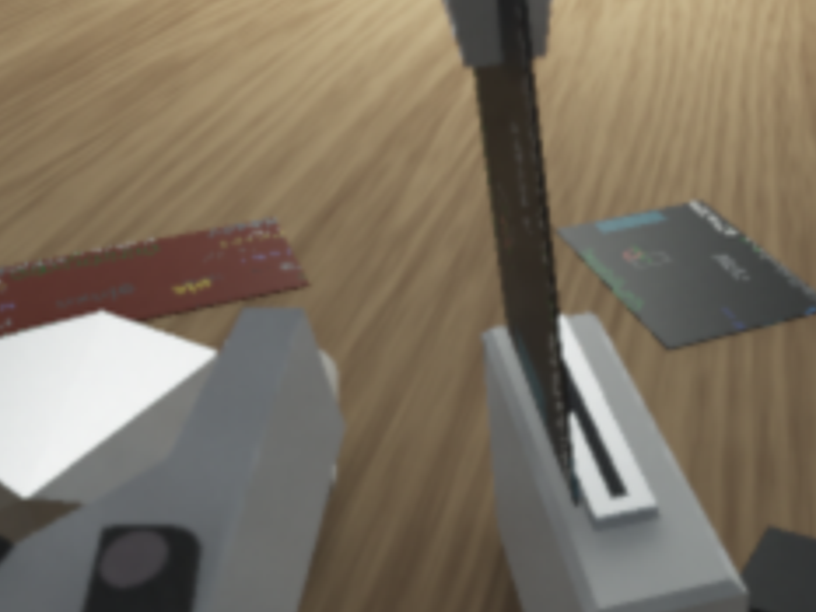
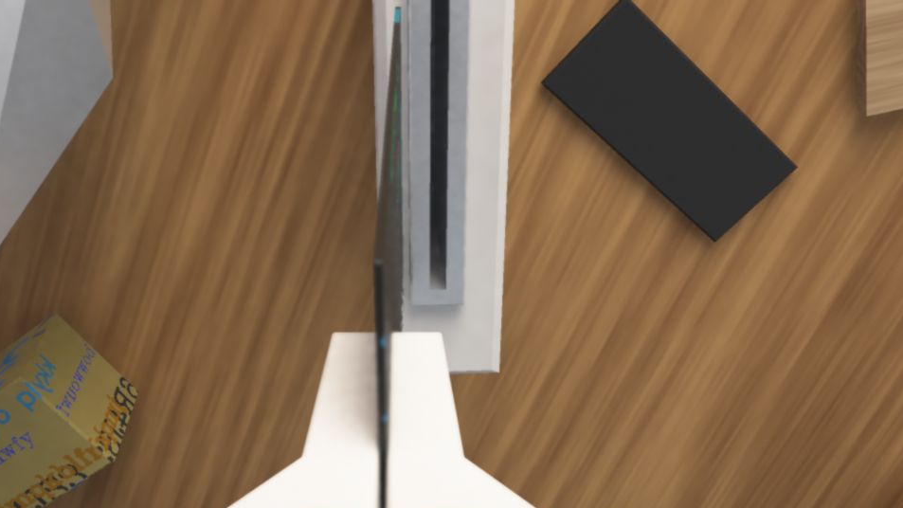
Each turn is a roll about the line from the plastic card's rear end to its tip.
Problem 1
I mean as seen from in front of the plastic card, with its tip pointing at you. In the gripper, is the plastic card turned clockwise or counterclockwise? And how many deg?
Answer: 0 degrees

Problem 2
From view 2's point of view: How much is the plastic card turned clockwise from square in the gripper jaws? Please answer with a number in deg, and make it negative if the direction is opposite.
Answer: 0
